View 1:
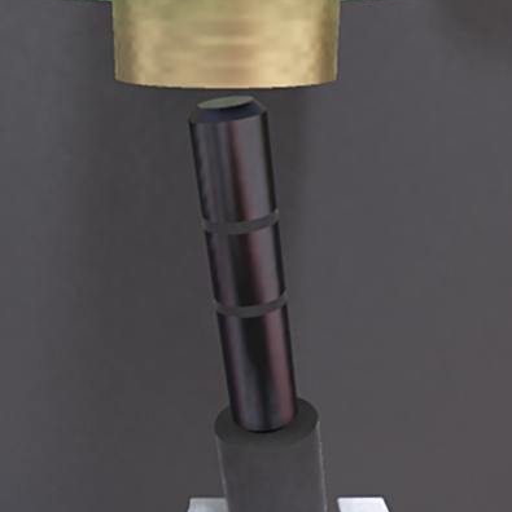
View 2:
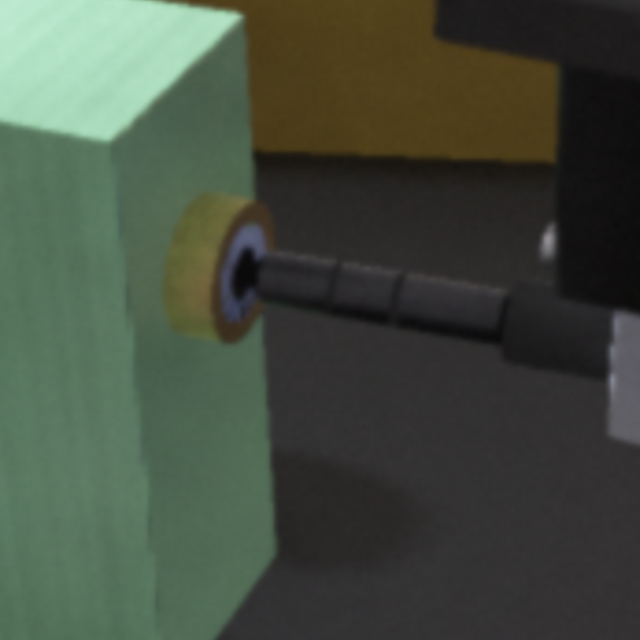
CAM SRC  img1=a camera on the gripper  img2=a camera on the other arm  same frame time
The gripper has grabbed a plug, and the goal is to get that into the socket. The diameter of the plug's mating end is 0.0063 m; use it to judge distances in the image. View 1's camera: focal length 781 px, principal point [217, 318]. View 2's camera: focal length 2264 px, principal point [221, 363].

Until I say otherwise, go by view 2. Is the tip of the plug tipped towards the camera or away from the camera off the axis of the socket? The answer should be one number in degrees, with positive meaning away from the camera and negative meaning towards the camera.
-8

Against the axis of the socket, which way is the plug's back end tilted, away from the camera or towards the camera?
Away

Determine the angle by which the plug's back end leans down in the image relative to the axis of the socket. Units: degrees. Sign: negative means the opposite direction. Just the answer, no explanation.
-2

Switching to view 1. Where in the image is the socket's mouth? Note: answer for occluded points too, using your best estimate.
[225, 77]

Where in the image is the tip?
[225, 101]

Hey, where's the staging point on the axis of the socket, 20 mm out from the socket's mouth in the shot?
[224, 314]

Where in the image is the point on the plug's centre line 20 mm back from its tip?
[254, 326]

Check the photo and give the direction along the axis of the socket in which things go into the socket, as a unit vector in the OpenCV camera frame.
[0.00, -0.93, -0.37]

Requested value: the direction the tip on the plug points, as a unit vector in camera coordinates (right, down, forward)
[-0.13, -0.90, -0.42]

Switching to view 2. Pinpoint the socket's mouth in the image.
[243, 273]

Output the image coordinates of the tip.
[258, 275]

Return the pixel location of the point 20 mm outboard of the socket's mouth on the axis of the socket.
[402, 305]

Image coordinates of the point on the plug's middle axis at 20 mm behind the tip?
[425, 305]

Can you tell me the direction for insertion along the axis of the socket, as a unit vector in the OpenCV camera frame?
[-0.90, -0.20, 0.39]

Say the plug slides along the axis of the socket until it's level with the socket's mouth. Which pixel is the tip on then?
[243, 272]

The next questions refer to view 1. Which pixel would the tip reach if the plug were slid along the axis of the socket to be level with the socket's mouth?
[225, 77]
